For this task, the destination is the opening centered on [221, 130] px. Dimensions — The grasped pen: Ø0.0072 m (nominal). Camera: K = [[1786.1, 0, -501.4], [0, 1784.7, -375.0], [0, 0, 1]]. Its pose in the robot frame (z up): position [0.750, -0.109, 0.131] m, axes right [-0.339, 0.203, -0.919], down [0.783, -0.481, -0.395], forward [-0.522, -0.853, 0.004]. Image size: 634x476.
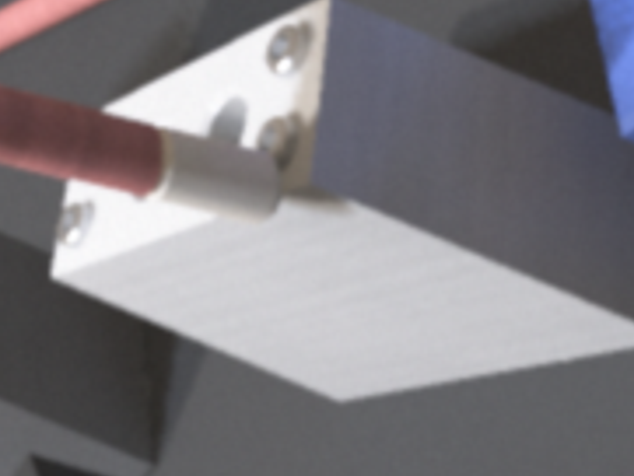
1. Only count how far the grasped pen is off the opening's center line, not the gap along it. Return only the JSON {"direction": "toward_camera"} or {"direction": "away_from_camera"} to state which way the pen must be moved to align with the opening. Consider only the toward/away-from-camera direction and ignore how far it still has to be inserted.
{"direction": "away_from_camera"}
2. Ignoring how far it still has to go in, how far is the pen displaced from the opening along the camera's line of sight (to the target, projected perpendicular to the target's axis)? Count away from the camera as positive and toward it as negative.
-17 mm
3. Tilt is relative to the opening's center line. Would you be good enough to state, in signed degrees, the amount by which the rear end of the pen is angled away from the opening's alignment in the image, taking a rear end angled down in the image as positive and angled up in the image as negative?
+9°
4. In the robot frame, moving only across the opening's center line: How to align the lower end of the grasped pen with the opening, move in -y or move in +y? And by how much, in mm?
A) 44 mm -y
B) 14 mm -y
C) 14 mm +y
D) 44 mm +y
B
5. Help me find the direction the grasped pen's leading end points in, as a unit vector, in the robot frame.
[-0.15, 0.04, -0.99]
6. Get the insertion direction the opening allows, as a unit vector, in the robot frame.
[0.00, 0.00, -1.00]
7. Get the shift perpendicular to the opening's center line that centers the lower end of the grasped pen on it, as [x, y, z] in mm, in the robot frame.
[-10.8, -14.1, 0.0]
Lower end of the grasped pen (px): (268, 190)
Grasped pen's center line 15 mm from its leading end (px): (123, 154)
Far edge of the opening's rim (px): (204, 123)
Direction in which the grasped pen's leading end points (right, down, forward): [0.97, 0.25, 0.04]
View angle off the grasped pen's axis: 62°
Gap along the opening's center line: 2 mm
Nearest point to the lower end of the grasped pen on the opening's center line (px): (205, 123)
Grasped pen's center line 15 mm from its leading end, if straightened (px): (128, 129)
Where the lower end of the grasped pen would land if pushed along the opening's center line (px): (286, 197)
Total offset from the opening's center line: 18 mm
